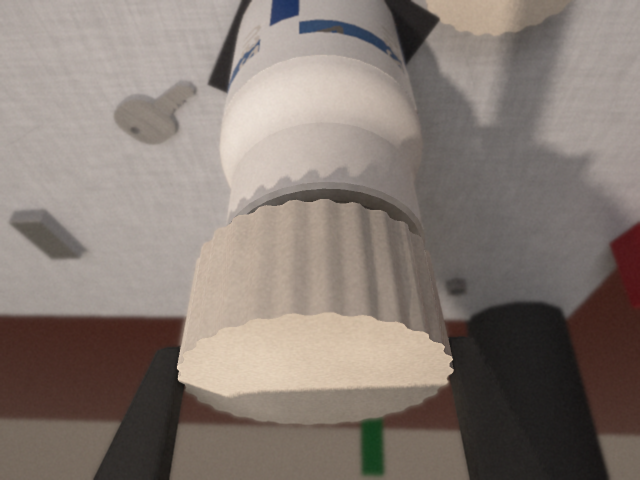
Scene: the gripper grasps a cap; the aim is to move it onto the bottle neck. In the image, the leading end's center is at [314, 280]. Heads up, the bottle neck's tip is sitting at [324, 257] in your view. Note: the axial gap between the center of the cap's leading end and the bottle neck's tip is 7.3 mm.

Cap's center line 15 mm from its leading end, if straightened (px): [315, 342]
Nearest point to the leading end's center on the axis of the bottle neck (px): [325, 283]

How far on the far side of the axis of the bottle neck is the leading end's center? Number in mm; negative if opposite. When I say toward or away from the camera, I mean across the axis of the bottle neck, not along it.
-2

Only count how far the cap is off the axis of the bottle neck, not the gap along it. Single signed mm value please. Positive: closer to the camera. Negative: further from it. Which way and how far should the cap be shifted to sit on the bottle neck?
-2

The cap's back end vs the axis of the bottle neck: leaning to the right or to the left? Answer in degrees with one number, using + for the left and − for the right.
0
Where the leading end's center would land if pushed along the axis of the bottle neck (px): [313, 253]
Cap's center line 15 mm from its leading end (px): [315, 342]
